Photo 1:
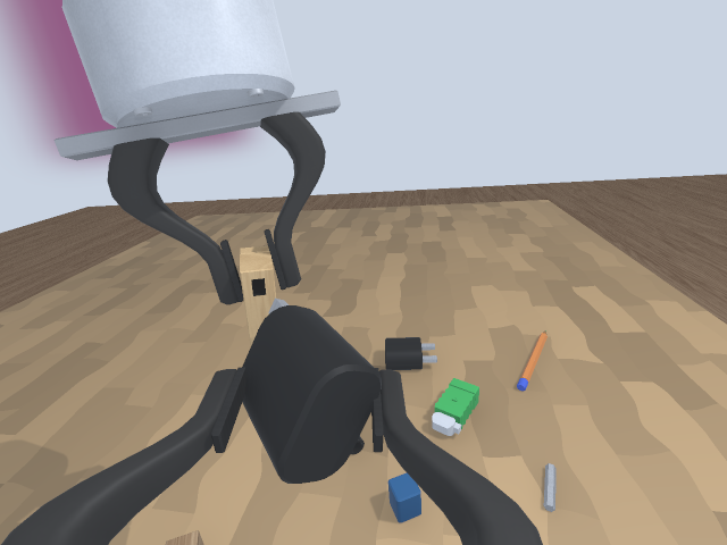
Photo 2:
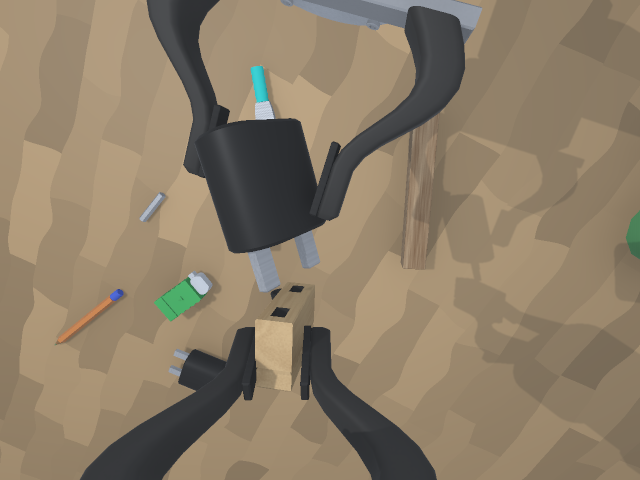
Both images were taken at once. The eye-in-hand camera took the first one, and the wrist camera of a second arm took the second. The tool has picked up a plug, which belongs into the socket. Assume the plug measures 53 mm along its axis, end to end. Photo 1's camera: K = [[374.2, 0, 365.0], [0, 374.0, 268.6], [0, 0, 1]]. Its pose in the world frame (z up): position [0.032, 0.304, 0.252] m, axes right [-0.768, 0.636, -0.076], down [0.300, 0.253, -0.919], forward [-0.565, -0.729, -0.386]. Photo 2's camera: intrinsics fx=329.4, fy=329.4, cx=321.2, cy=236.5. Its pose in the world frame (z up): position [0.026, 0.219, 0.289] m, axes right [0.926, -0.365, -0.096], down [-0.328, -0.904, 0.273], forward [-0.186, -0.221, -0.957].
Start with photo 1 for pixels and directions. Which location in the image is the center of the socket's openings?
(261, 312)
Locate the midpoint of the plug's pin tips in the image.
(264, 332)
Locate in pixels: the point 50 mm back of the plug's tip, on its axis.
(328, 419)
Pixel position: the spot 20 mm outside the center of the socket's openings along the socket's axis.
(264, 343)
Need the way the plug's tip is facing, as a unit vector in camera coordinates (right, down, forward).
[-0.56, -0.35, 0.75]
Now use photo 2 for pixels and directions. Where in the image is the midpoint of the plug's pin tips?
(292, 276)
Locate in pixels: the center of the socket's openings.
(289, 299)
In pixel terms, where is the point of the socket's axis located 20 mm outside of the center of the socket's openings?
(290, 244)
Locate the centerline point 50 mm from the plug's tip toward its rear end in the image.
(252, 139)
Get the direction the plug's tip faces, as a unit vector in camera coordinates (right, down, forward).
[0.26, 0.95, 0.17]
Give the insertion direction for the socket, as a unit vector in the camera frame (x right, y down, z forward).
[-0.04, 0.98, 0.20]
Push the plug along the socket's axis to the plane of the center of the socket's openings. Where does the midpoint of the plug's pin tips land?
(292, 294)
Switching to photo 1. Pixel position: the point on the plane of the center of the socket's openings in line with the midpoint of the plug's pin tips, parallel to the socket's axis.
(263, 322)
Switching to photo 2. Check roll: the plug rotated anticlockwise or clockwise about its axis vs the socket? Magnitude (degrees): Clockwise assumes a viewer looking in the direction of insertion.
clockwise, 30°
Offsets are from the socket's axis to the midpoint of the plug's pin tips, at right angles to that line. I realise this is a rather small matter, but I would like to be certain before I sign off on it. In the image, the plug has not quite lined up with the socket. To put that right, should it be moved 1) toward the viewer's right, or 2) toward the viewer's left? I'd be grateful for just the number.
2
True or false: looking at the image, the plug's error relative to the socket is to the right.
True
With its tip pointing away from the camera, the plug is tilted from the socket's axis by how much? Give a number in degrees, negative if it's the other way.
-3
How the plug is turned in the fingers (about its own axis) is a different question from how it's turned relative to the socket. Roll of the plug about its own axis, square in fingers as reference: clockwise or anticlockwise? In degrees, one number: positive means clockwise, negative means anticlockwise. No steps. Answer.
29
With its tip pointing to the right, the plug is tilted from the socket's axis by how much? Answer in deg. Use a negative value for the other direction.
17
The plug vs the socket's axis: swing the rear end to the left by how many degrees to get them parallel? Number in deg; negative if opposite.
-17
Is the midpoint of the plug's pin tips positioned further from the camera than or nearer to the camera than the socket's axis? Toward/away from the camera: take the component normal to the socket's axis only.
further
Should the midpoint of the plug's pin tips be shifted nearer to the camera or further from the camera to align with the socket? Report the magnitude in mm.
nearer, 4.4 mm
